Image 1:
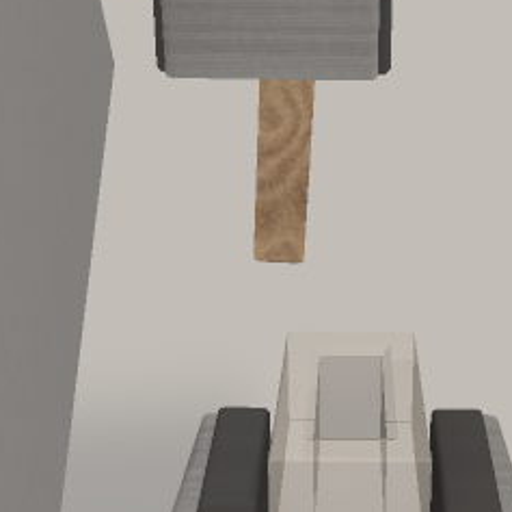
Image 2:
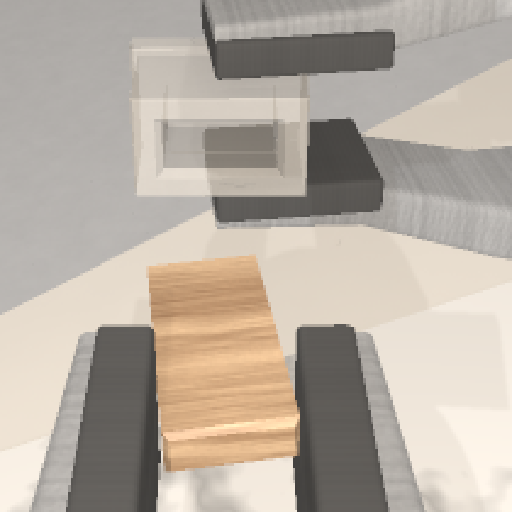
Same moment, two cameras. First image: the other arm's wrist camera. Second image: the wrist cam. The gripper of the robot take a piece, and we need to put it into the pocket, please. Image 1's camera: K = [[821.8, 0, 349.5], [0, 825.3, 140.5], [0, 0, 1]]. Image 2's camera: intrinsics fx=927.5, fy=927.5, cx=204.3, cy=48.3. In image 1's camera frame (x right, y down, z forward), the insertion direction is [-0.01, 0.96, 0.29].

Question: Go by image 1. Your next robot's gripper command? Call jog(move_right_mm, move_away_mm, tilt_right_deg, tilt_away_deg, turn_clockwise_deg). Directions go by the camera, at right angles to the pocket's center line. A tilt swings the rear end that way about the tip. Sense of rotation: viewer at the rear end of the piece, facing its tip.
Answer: jog(9.9, -3.6, -4, 7, 2)
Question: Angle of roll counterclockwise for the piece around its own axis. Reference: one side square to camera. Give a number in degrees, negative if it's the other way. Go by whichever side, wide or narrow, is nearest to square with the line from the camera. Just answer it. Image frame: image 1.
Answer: -2
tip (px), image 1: (281, 231)
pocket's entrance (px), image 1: (350, 386)
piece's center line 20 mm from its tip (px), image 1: (288, 101)
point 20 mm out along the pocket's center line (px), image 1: (351, 263)
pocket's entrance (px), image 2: (219, 149)
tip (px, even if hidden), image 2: (202, 274)
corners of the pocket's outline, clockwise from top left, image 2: (161, 126), (278, 125), (277, 172), (163, 172)
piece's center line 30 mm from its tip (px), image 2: (224, 401)
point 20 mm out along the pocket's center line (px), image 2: (219, 212)
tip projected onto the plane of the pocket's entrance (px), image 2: (204, 194)
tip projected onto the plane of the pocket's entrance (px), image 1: (284, 374)
